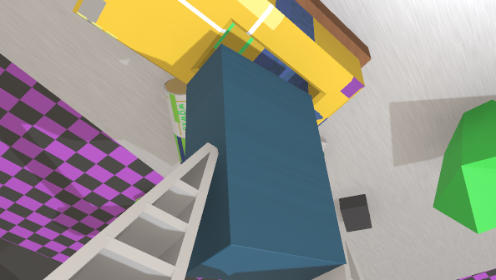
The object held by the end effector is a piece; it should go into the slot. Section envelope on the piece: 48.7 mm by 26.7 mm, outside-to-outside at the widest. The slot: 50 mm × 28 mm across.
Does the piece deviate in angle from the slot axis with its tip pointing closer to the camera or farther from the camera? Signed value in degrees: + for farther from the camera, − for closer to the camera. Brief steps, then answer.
If it were straight, the piece would be seen about 34° from end-on
It's seen about 45° from end-on
Its tail end leans 45 - 34 = 11° farther from the camera, so its tip points closer to the camera
Answer: -11

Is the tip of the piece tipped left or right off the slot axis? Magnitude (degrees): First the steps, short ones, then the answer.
Tip at (252, 90)
50 mm back along its center line: (261, 184)
If it were straight, that would be at (240, 168)
The difference has a component of 23.3 px right
At about 2.75 px/mm, that's 23.3 / 2.75 = 8.5 mm
Its tail end leans asin(8.5 / 50) = 10° that way, so its tip points left
Answer: left, 10°
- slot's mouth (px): (260, 82)
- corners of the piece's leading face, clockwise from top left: (221, 42), (311, 95), (275, 125), (186, 84)
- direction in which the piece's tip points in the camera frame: [-0.17, -0.85, 0.50]
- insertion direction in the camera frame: [-0.05, -0.73, 0.69]
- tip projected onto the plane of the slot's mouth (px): (253, 81)
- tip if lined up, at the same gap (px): (259, 90)
